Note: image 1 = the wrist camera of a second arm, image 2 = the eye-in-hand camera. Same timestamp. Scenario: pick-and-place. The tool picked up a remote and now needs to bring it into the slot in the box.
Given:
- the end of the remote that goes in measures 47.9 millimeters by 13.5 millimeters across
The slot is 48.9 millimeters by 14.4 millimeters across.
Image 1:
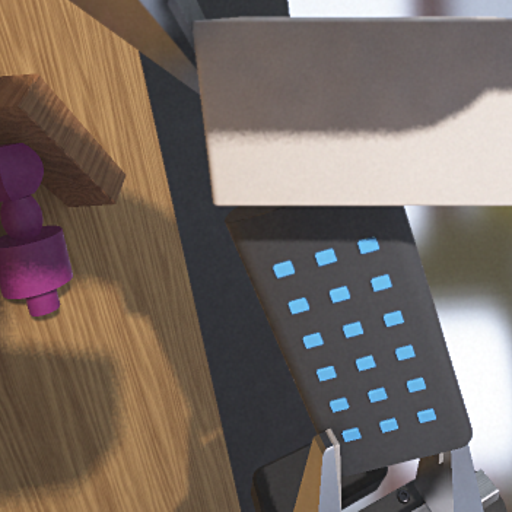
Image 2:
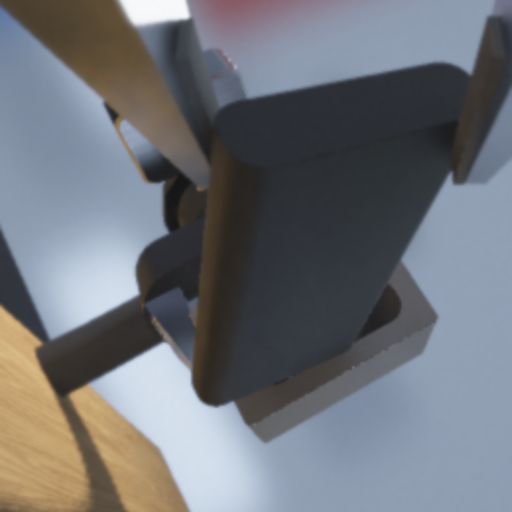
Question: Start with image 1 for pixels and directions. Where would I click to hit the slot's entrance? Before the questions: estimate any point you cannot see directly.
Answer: (370, 163)
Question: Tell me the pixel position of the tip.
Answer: (308, 191)
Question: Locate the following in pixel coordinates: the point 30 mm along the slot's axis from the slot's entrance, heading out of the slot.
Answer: (370, 263)
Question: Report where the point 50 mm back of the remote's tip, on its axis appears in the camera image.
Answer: (362, 339)
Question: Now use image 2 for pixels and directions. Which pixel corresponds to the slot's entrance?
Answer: (326, 330)
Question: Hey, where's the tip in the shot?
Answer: (276, 357)
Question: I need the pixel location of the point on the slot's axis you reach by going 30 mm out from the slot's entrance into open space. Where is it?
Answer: (323, 295)
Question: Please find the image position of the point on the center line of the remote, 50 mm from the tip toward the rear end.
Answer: (310, 259)
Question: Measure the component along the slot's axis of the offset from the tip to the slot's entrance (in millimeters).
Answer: 8.9 mm
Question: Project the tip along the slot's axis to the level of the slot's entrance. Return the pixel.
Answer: (279, 365)
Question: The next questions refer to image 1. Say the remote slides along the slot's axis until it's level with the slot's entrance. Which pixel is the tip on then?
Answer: (306, 160)
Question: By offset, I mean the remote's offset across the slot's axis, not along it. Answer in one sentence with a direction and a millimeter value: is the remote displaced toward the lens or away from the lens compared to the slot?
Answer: It is displaced 3.5 mm away from the lens.
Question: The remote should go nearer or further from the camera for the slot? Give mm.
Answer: Nearer, 3.5 mm.
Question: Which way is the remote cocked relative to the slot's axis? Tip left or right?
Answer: left
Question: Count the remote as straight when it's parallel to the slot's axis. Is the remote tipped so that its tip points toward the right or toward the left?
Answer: Its tip points toward the left.
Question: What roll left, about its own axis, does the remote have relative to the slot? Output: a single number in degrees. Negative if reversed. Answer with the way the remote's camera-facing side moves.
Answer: -1
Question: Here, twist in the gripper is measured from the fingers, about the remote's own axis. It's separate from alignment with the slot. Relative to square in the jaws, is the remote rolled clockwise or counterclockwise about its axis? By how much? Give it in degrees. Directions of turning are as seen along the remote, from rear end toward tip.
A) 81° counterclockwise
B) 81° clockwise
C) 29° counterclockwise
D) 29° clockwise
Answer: C
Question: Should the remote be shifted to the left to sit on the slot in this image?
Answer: No
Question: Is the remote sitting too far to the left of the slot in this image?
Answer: Yes
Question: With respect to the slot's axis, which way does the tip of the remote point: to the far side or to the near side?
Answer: far side
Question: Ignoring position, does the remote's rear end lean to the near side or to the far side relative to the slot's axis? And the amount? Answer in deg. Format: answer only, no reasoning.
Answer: near side, 3°
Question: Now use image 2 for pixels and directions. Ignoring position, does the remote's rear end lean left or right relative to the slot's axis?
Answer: right
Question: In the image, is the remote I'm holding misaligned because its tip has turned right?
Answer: No
